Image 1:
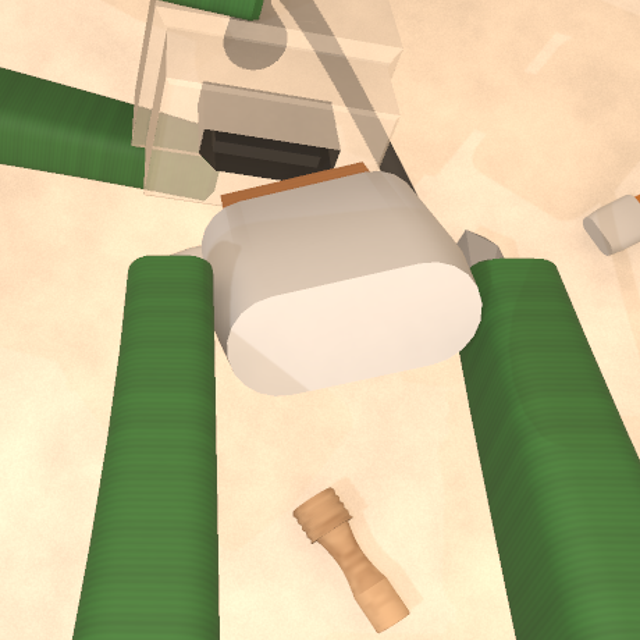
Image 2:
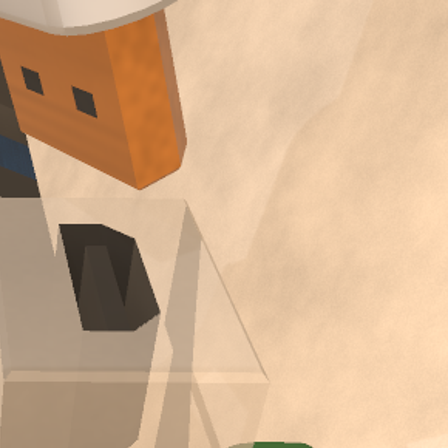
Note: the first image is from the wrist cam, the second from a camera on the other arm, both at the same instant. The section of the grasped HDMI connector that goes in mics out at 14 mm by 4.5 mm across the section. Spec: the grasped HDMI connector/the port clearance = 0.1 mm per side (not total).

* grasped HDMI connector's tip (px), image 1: (294, 199)
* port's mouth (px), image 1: (267, 159)
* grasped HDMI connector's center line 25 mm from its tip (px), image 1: (341, 304)
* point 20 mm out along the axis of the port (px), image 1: (280, 291)
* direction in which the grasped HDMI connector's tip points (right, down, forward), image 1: [-0.02, -0.48, 0.88]
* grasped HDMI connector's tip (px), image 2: (108, 144)
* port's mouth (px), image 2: (108, 273)
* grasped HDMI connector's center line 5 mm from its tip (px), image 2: (88, 59)
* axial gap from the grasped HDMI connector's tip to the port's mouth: 7.1 mm
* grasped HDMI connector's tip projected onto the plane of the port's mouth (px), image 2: (93, 257)
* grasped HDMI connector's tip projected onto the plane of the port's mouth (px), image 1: (289, 156)

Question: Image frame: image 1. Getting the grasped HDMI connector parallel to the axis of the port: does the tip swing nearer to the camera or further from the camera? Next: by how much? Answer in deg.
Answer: nearer, 19°

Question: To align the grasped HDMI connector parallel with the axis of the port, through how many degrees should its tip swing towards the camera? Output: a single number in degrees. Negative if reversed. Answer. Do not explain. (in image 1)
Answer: 19

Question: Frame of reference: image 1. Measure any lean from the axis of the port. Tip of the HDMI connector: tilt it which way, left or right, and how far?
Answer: 5° to the right

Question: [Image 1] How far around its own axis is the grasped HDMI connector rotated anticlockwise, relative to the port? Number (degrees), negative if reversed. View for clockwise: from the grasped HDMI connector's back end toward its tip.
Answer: 23

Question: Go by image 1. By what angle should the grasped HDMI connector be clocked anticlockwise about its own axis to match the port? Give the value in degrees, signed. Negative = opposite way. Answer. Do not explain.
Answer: -23

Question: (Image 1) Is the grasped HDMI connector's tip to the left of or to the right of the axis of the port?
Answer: right

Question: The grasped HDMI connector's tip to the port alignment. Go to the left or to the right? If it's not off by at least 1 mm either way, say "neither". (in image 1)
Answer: left

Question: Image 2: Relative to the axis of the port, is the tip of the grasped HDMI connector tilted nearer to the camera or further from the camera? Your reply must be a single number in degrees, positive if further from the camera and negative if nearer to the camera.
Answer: 5
